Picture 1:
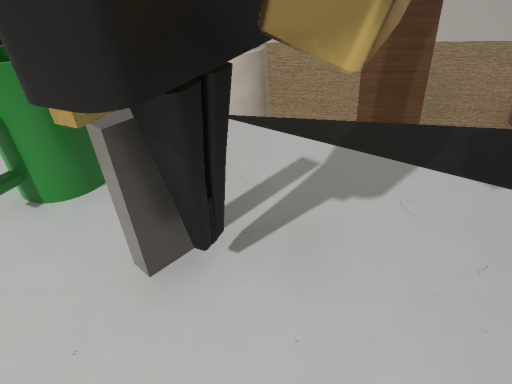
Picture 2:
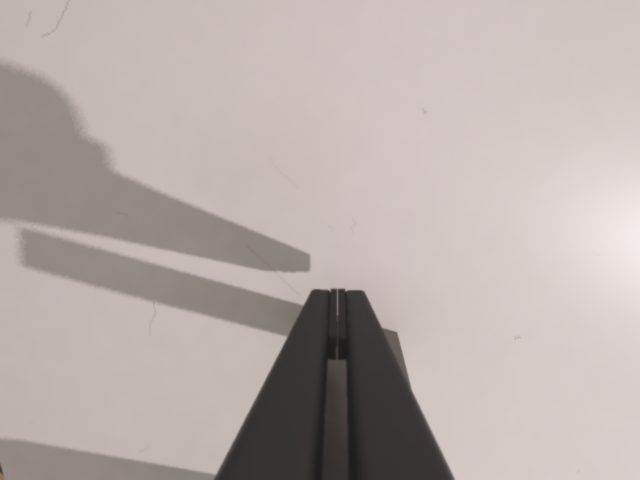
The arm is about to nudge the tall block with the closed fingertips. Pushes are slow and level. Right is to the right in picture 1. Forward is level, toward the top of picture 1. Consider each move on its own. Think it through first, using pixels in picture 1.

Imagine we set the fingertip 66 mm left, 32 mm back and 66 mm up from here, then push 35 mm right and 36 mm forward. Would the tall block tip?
Center of mass: (150, 192)
Path: (0, 172) to (123, 127)
The push is 81 mm up, and the edge of the base is 17 mm past the center of mass.
Tipping takes table friction over about 0.2, and most tables have more.
Answer: Yes

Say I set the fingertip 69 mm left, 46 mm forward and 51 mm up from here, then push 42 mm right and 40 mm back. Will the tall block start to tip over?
Center of mass: (150, 192)
Path: (86, 126) to (140, 154)
The push is 66 mm up, and the edge of the base is 8 mm past the center of mass.
Tipping takes table friction over about 0.1, and most tables have more.
Answer: Yes.
